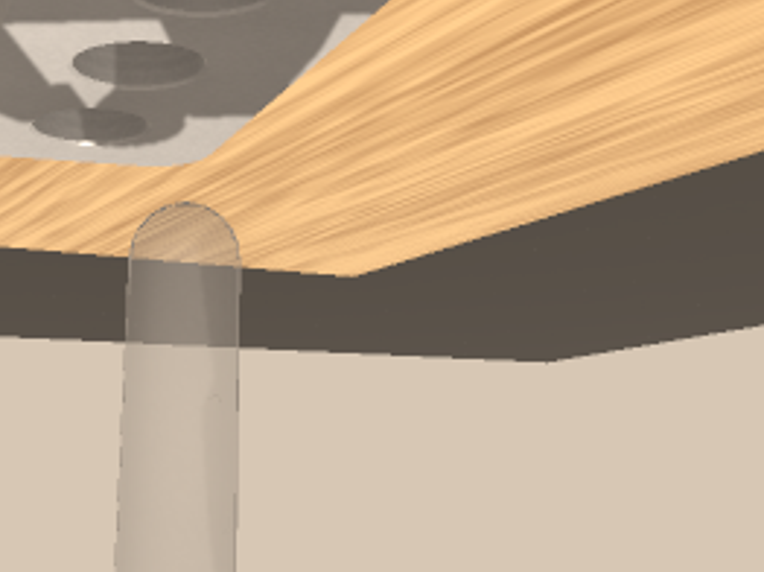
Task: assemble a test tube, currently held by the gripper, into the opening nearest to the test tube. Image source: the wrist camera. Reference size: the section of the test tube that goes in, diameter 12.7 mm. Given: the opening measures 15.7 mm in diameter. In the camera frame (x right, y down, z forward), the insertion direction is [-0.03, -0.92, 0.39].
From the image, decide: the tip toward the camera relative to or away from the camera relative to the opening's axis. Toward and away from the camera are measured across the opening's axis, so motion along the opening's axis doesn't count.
away
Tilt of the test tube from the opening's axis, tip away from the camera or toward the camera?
toward
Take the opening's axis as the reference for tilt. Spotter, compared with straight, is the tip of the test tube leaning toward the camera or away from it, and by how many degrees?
Toward the camera, 3°
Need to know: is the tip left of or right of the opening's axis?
right
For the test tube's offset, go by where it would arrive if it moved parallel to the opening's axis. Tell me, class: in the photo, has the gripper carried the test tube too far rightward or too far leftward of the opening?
It has carried it too far rightward.
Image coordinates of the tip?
[186, 204]
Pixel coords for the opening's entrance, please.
[138, 67]
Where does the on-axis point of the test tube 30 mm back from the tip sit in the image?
[178, 483]
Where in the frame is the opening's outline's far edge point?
[140, 89]
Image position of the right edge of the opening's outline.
[204, 66]
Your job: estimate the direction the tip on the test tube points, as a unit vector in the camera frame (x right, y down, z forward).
[0.01, -0.94, 0.35]
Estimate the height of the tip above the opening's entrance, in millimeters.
16.1 mm
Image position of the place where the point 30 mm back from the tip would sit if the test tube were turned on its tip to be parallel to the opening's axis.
[189, 483]
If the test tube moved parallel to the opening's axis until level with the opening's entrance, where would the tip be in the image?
[185, 73]
